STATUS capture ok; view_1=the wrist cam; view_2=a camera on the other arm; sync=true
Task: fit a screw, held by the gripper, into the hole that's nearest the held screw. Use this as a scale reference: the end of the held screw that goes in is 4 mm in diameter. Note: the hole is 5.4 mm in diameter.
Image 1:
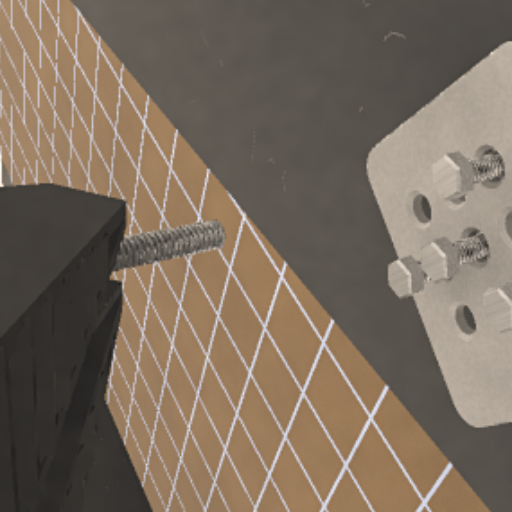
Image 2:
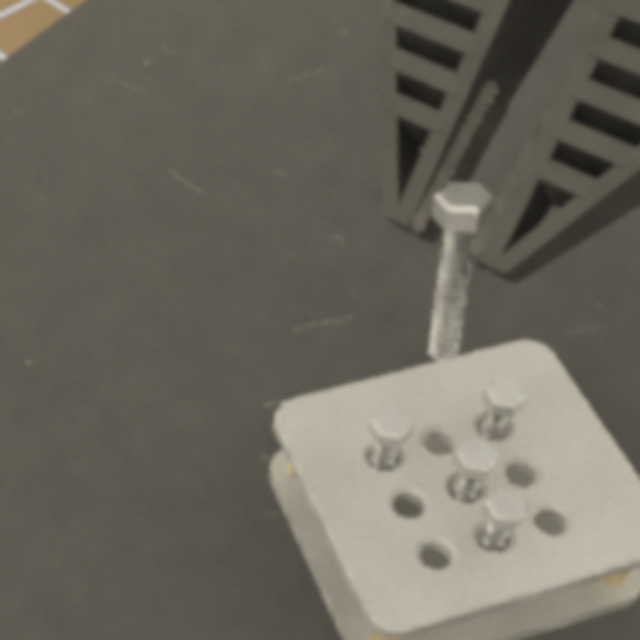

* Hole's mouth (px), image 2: [409, 502]
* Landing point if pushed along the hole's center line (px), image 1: [439, 178]
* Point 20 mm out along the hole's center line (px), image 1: [351, 216]
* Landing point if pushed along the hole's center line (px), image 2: [398, 515]
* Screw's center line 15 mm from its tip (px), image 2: [456, 257]
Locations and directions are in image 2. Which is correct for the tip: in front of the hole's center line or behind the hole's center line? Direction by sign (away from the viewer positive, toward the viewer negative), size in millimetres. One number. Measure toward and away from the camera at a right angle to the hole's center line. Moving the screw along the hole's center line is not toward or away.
-3.1
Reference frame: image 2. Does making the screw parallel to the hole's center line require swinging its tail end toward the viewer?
Yes
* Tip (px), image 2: [443, 352]
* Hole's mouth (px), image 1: [451, 189]
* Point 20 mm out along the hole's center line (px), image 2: [431, 426]
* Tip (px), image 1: [217, 234]
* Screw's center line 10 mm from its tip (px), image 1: [142, 249]
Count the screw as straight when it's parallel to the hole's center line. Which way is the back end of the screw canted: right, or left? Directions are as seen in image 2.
It's canted left.
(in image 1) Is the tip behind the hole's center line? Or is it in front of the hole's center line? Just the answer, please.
Behind
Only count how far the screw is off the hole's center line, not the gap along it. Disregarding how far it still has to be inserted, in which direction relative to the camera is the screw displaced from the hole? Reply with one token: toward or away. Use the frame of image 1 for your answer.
away
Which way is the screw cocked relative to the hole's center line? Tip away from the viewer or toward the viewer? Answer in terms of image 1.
Away
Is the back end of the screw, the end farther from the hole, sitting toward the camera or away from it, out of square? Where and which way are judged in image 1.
Toward the camera
